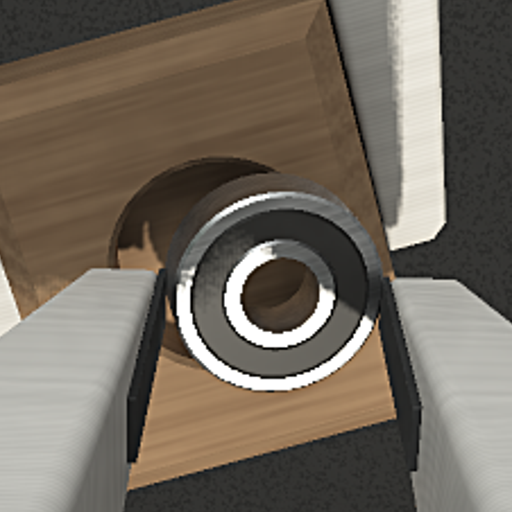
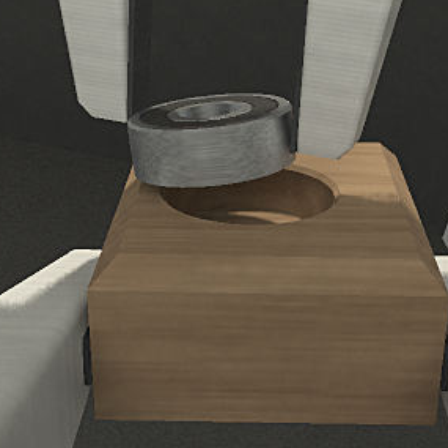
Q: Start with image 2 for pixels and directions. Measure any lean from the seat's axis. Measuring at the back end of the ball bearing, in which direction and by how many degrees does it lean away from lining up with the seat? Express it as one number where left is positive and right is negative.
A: +6°
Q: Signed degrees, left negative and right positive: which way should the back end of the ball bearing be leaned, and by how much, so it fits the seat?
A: +6°
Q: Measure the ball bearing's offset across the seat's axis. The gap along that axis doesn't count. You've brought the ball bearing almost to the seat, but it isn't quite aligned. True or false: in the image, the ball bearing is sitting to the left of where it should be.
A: True
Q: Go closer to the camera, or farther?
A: Closer.
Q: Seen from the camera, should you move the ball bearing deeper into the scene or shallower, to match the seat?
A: Shallower
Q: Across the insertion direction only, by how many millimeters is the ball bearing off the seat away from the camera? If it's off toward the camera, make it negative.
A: +0.8 mm
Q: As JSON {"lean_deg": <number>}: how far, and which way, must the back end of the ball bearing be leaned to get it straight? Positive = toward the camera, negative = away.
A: {"lean_deg": 5}
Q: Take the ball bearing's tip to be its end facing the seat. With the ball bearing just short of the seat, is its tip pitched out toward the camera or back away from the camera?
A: Out toward the camera
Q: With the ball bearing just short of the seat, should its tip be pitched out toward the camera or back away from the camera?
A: Back away from the camera
